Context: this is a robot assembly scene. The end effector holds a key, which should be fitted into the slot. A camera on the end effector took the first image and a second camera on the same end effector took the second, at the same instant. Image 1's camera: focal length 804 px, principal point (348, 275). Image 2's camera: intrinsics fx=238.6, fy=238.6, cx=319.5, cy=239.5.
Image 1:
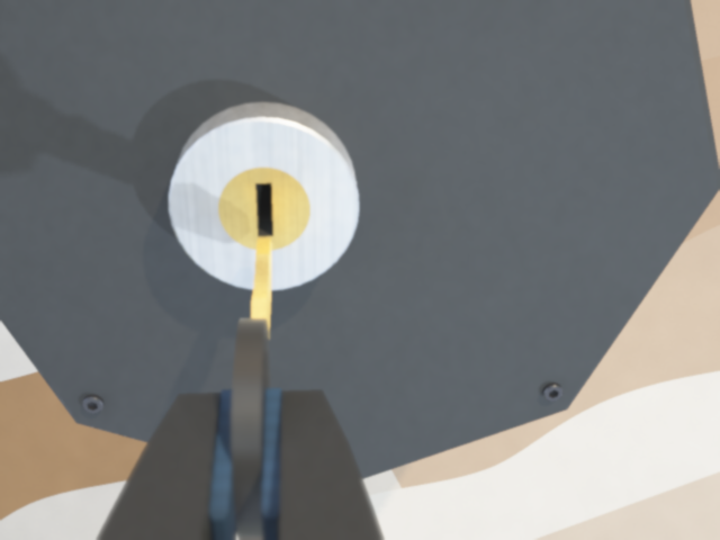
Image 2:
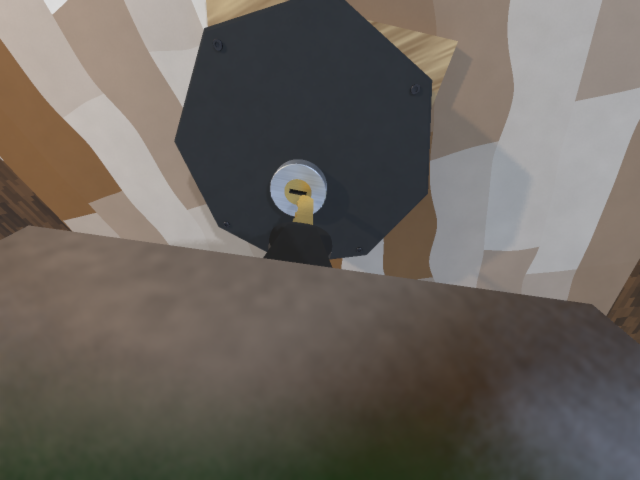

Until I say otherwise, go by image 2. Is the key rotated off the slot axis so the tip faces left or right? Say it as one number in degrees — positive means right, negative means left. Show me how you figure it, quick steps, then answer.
Tip at (304, 197)
20 mm back along its center line: (303, 216)
If it were straight, that would be at (299, 215)
The difference has a component of 3.9 px right
At about 2.19 px/mm, that's 3.9 / 2.19 = 1.8 mm
Its back end leans asin(1.8 / 20) = 5° that way, so its tip points left
Answer: -5

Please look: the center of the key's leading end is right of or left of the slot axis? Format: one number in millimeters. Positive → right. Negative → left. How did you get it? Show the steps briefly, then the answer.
Tip at (304, 197), slot at (297, 192)
Gap along the axis ≈ 4.0 mm
Pushed straight in, it lands at (305, 194)
Its miss has a component of 7.9 px right
Scale that way ≈ 1.87 px/mm
Offset = 7.9 / 1.87 = 4.2 mm
Answer: 4.2

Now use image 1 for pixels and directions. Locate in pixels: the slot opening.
(264, 210)

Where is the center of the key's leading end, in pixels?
(265, 244)

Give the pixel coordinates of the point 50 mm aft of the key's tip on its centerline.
(250, 489)

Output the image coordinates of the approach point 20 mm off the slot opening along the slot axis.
(260, 269)

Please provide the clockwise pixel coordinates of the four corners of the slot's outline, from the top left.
(255, 183), (271, 182), (273, 236), (257, 236)

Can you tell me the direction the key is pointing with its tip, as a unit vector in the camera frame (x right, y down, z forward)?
[-0.05, -0.56, 0.82]

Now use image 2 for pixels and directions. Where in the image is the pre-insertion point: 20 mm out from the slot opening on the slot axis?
(291, 209)

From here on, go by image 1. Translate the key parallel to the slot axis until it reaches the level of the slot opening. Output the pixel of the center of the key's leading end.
(265, 233)
